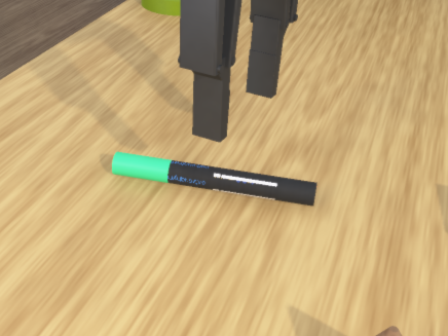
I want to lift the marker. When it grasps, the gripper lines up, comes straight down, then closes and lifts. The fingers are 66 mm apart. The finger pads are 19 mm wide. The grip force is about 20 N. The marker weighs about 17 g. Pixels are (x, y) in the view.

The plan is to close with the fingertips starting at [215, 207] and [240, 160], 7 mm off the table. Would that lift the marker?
Yes
